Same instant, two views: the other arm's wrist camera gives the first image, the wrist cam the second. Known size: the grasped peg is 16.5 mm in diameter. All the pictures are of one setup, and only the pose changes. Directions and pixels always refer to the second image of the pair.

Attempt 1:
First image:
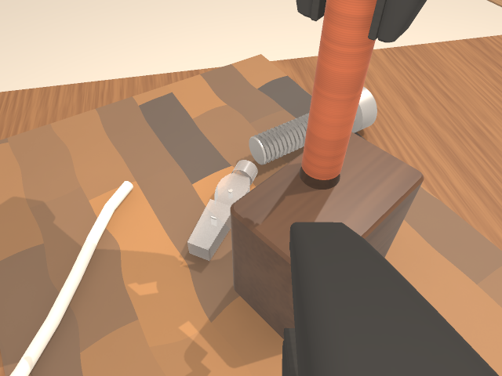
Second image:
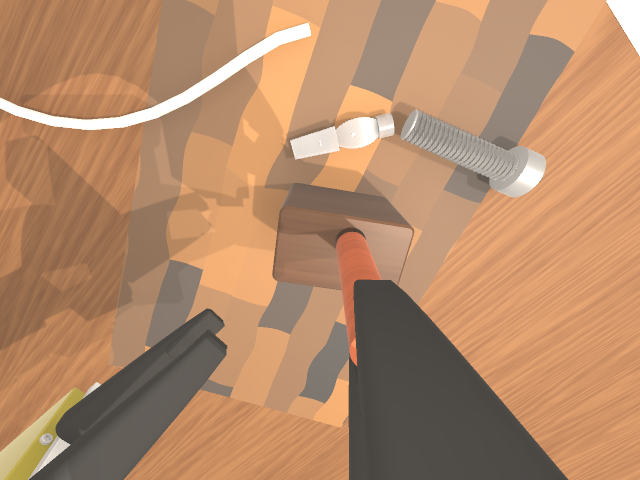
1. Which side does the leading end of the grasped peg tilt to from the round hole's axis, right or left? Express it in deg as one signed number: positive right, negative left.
0
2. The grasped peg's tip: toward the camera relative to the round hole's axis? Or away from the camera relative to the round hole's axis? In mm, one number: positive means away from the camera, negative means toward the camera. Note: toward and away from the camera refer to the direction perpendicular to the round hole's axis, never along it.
0.0
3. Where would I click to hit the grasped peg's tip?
(351, 246)
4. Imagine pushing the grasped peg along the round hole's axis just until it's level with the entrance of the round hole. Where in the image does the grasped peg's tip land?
(350, 242)

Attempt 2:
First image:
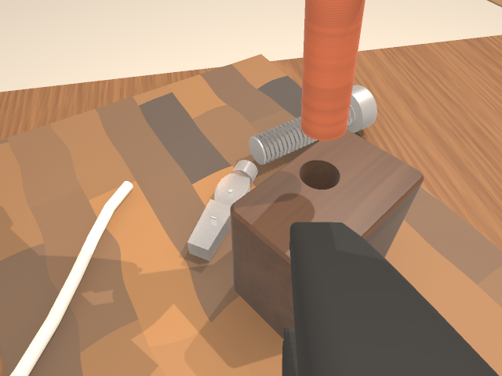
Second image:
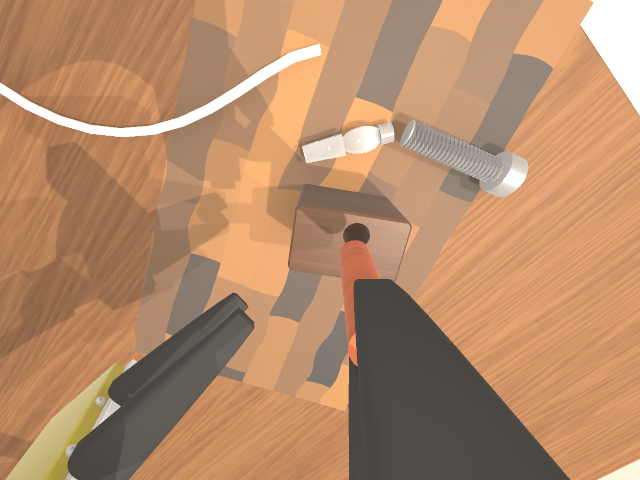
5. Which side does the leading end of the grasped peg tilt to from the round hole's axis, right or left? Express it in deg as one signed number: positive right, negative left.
0
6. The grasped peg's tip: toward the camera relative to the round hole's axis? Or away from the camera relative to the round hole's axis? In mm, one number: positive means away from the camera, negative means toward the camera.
-1.8
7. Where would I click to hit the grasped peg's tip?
(354, 254)
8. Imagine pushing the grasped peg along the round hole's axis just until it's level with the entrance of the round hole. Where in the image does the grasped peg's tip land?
(349, 235)

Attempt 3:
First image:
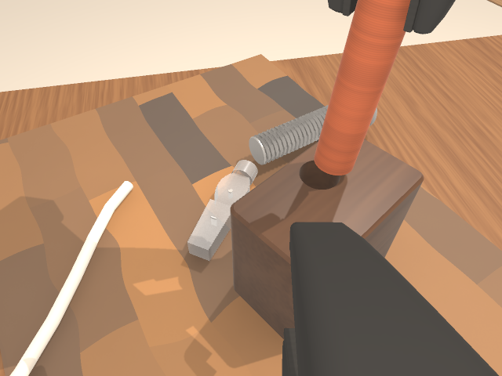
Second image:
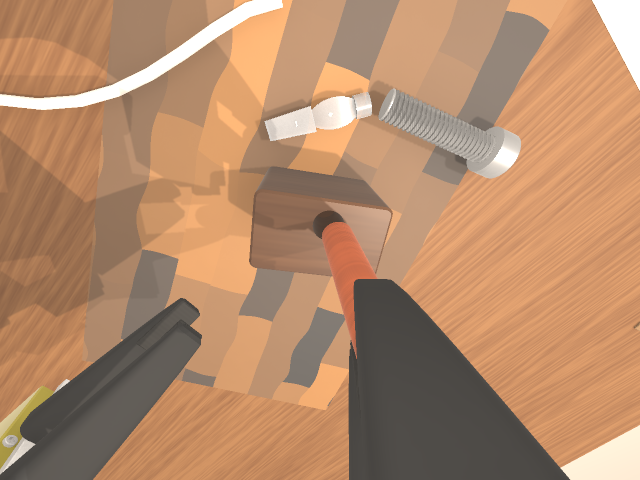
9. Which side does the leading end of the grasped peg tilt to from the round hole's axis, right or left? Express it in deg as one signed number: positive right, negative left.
-3
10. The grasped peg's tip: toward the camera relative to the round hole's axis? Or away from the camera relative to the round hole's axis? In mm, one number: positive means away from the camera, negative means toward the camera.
4.2
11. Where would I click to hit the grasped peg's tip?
(337, 236)
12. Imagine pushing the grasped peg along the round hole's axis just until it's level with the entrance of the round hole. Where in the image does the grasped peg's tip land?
(335, 231)
